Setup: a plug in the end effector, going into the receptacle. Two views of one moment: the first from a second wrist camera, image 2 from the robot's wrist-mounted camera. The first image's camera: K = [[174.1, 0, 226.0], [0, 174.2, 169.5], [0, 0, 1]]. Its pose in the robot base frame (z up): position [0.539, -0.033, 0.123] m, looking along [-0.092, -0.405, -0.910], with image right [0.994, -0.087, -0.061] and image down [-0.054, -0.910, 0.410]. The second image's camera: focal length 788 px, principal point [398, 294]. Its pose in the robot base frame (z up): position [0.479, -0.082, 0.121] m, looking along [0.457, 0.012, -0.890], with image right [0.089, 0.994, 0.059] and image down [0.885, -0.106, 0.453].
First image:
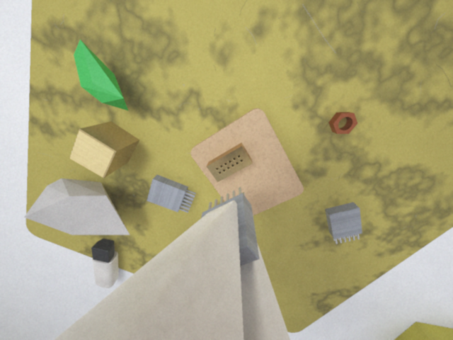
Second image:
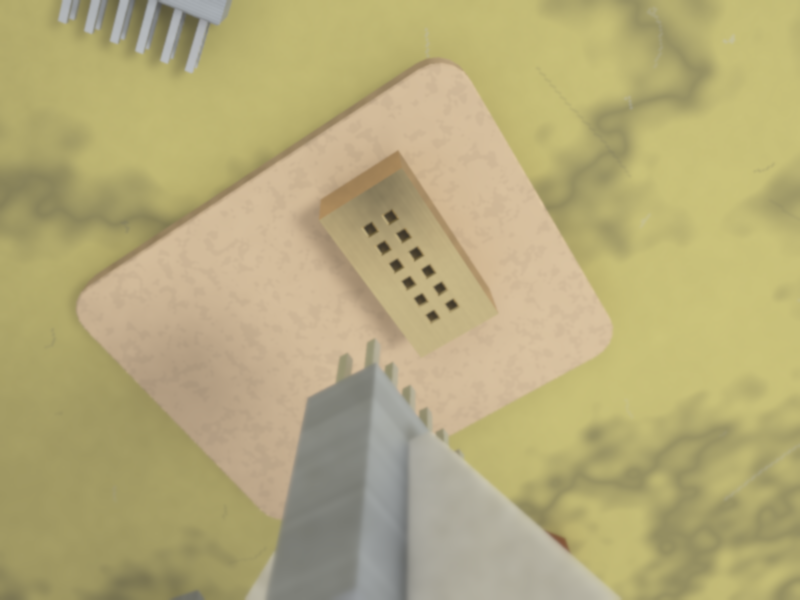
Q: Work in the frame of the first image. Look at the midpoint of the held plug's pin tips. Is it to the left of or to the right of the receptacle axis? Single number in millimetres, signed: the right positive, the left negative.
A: 0.9

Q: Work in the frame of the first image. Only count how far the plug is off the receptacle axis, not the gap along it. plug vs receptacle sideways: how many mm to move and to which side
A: 0.9 mm, left

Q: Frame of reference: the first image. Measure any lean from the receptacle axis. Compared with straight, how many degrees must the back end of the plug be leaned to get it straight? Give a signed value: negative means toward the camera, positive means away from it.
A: -5°

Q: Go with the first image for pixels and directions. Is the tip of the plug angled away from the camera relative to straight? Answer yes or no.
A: no

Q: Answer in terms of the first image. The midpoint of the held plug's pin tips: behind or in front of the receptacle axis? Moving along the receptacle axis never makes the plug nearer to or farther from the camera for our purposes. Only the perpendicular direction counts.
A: Behind

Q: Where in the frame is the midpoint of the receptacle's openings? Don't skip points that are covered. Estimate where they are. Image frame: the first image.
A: [229, 165]

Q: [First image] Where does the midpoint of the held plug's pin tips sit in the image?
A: [226, 198]

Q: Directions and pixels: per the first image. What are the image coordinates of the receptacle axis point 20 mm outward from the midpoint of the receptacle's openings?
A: [227, 178]

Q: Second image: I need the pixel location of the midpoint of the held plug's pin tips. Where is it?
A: [403, 407]

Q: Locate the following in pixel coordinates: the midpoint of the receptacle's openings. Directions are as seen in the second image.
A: [412, 268]

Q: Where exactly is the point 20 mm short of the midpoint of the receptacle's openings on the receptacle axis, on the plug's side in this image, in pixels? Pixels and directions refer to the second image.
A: [423, 335]

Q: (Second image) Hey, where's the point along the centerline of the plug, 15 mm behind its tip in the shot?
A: [400, 505]

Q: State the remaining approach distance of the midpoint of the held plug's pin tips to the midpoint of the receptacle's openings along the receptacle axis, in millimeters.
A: 34.9 mm

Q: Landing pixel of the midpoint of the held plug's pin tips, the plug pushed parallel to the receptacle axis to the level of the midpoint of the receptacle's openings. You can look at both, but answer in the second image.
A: [388, 272]

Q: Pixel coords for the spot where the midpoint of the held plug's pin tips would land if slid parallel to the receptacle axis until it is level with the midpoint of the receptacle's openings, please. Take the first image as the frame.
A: [229, 169]

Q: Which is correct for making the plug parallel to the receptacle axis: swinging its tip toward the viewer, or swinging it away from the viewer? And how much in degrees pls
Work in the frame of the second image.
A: 1° away
